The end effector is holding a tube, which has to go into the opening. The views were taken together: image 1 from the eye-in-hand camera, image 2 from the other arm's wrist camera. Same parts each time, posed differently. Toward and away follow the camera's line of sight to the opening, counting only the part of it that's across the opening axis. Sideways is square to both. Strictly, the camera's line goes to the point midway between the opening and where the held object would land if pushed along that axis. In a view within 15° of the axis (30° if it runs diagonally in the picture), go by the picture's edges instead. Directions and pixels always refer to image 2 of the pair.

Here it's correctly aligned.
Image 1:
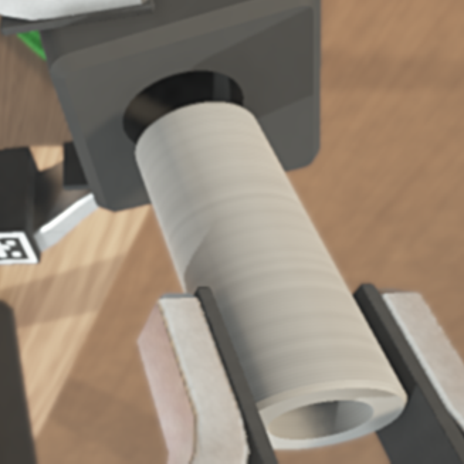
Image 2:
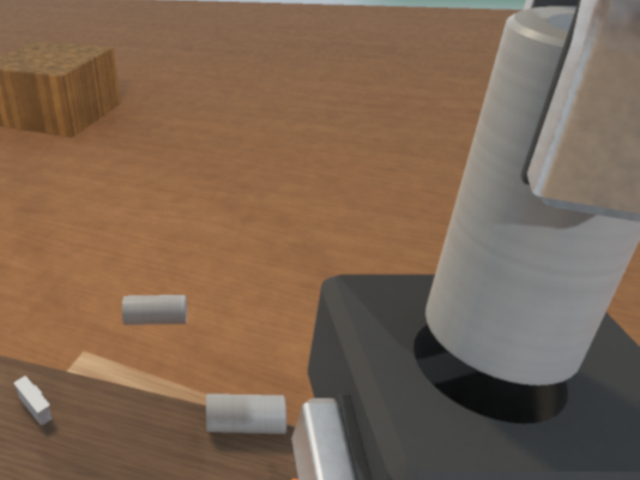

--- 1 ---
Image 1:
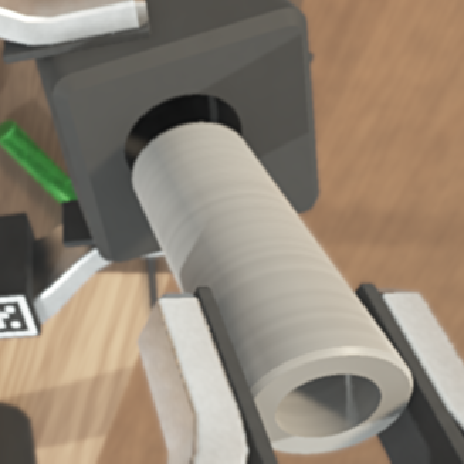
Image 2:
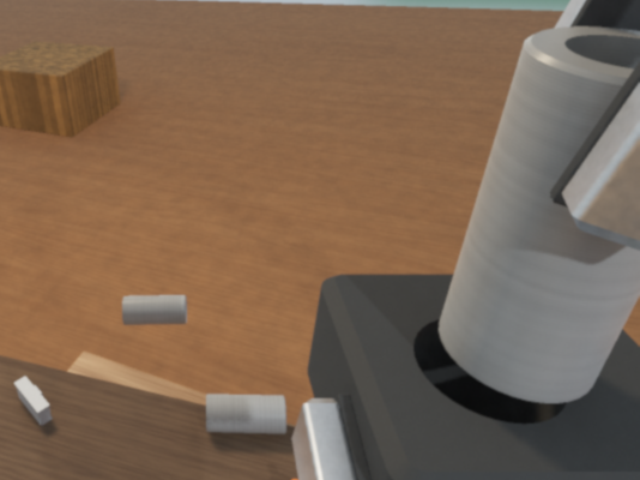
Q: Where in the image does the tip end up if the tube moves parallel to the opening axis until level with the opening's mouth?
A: [504, 369]

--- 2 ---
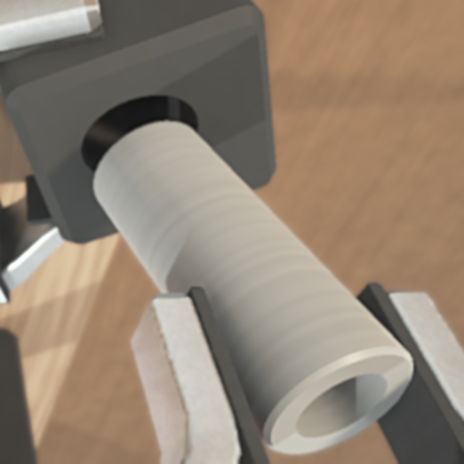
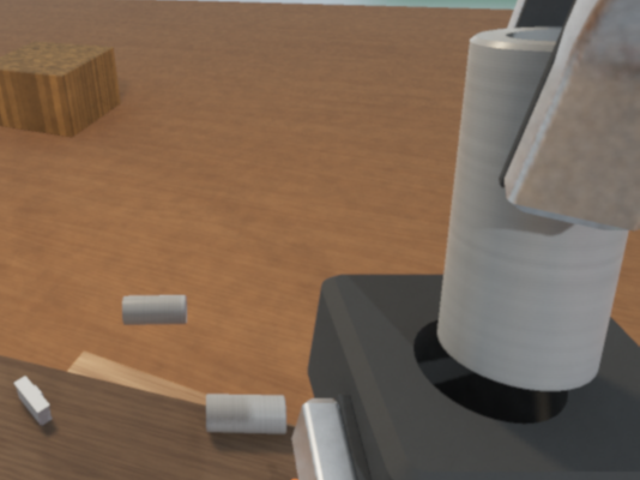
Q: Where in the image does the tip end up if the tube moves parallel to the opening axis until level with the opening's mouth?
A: [503, 369]

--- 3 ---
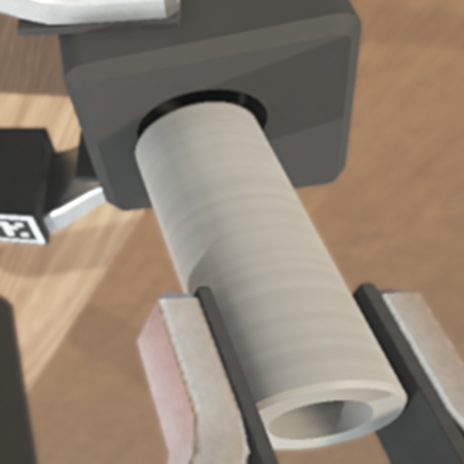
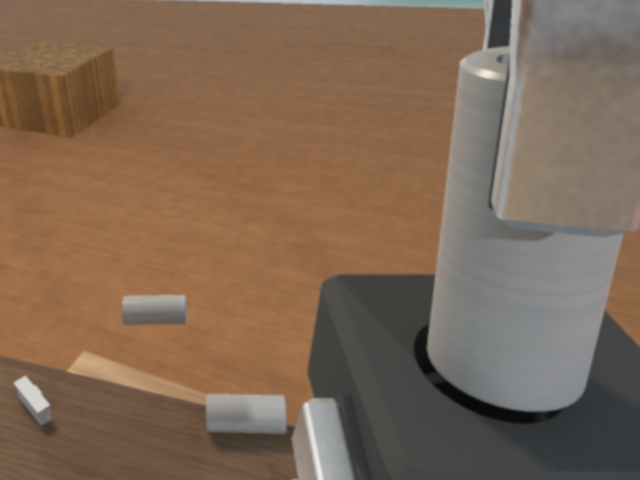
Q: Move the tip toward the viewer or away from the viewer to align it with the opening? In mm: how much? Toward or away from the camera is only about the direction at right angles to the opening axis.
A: 1 mm away
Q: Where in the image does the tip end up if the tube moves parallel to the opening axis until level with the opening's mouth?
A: [497, 372]

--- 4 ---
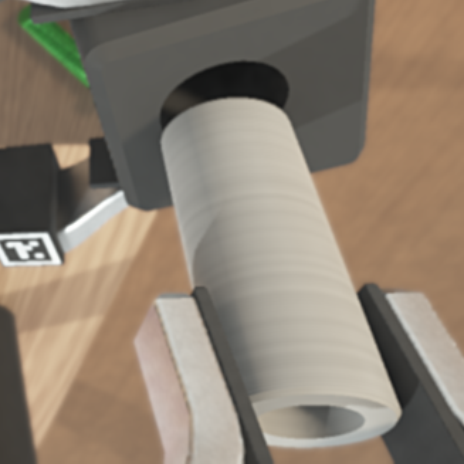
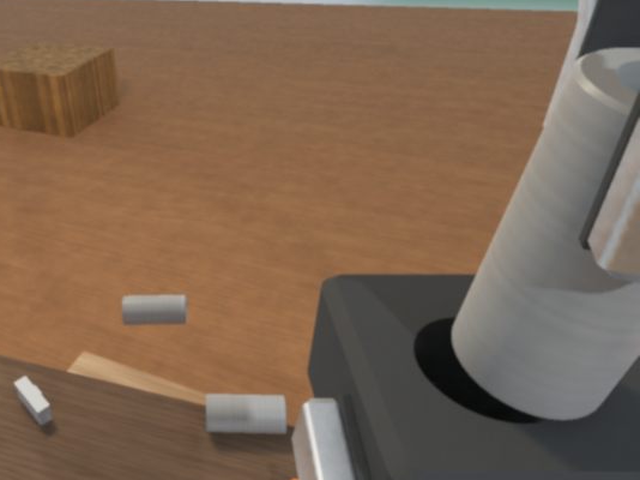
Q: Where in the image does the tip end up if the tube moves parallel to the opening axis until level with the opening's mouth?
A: [519, 371]

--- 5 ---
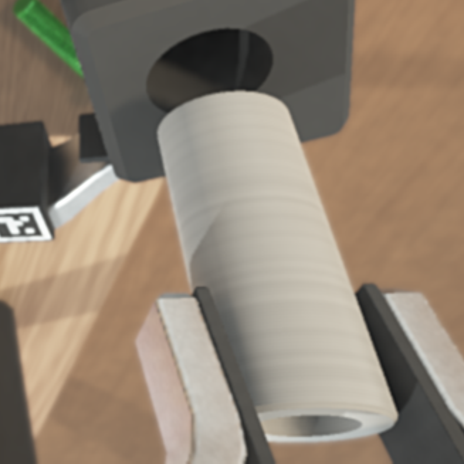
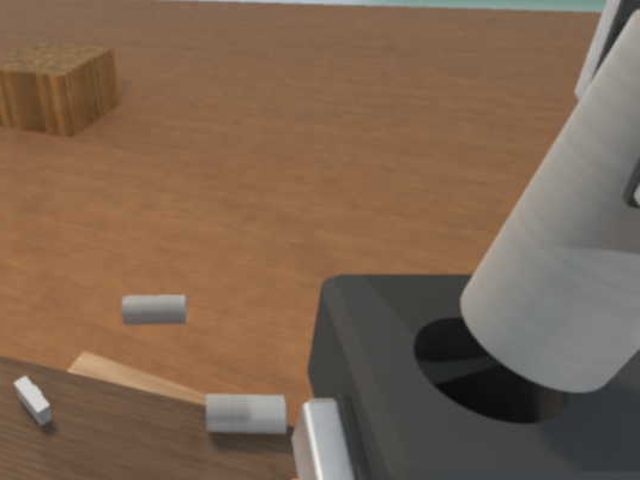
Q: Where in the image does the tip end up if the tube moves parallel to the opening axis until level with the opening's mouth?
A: [517, 370]
